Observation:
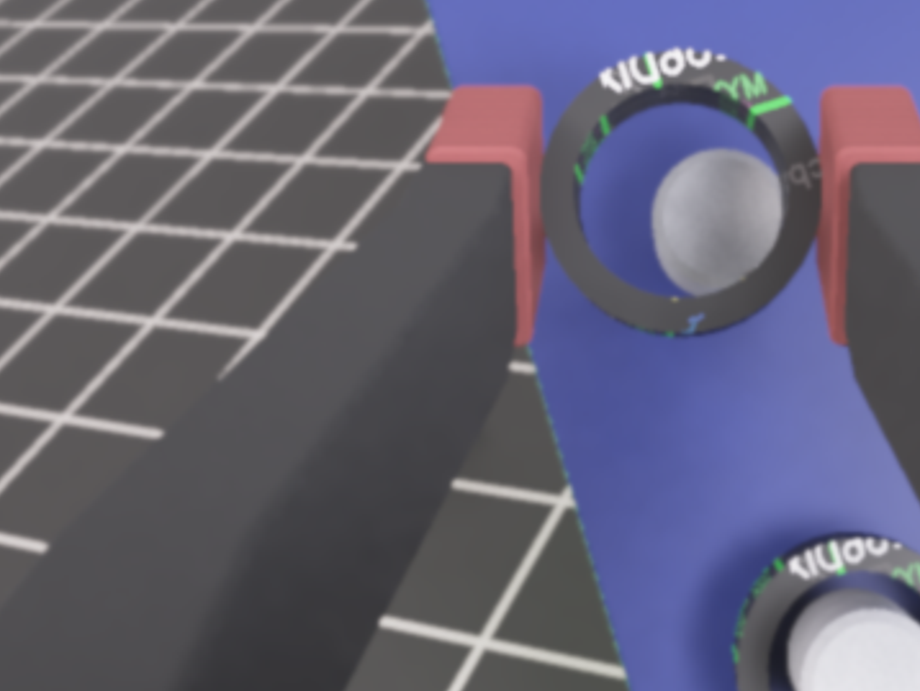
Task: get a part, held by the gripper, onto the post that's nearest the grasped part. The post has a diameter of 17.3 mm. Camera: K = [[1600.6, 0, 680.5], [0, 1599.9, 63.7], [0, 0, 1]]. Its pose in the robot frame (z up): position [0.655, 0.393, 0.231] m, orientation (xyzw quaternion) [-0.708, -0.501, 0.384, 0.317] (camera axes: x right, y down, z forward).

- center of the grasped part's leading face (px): (681, 203)
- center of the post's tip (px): (722, 216)
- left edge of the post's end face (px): (663, 216)
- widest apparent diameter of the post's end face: 119 px
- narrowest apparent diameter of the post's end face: 118 px
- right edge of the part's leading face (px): (813, 203)
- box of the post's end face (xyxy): [663, 158, 781, 276]
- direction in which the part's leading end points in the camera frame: [0.00, 0.21, 0.98]
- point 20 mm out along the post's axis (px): (727, 195)
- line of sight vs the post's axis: 7°
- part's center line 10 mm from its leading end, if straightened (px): (681, 192)
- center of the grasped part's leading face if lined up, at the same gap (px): (724, 209)
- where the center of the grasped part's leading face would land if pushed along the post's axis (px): (681, 210)
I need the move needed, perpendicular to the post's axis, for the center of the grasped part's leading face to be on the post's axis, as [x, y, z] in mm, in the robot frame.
[1.5, 4.6, -1.7]
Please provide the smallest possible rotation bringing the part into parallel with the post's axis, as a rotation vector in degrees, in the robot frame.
[0, 0, 0]
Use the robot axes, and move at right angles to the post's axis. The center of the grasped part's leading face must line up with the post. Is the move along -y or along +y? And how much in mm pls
4.6 mm +y
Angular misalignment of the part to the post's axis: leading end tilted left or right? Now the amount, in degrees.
0°
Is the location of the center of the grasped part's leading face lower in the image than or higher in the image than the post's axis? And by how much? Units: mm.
0.7 mm higher
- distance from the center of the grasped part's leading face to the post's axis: 5.2 mm
